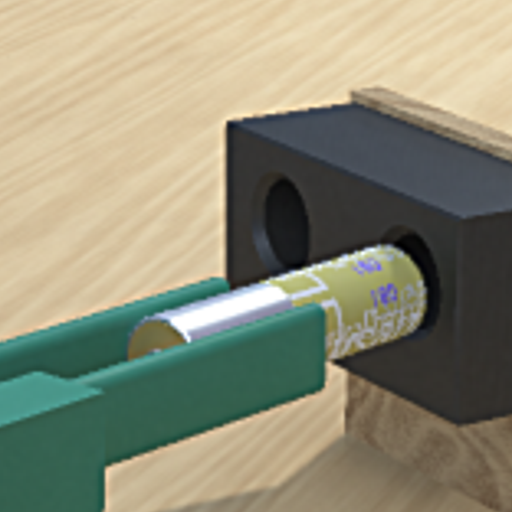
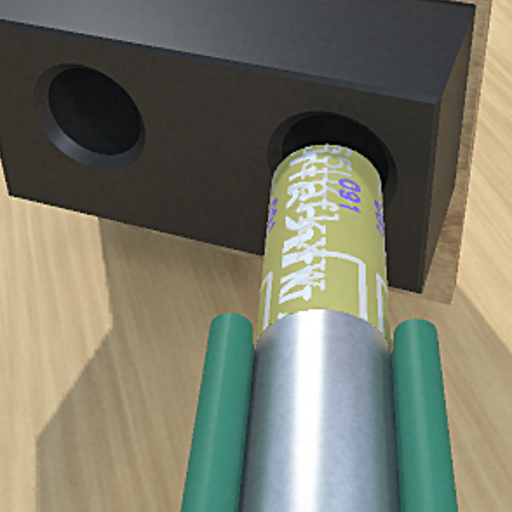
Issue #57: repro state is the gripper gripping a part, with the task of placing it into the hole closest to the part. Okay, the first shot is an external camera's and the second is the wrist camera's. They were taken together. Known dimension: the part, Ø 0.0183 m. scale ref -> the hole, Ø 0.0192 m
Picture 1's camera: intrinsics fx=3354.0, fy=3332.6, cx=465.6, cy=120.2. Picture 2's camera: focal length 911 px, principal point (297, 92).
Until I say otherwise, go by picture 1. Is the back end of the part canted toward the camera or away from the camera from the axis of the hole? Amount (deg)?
Toward, 16°
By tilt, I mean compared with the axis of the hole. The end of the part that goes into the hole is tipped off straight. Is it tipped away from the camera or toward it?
away
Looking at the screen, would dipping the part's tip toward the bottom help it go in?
Yes
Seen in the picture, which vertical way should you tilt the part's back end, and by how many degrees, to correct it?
Up, 5°
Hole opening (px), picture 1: (407, 283)
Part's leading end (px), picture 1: (390, 291)
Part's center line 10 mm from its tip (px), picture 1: (357, 301)
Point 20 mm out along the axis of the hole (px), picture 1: (321, 299)
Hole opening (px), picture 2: (331, 168)
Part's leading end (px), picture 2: (326, 187)
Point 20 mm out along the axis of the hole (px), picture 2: (292, 245)
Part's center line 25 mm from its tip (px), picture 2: (323, 297)
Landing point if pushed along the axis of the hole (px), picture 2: (333, 172)
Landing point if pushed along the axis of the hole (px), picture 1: (408, 287)
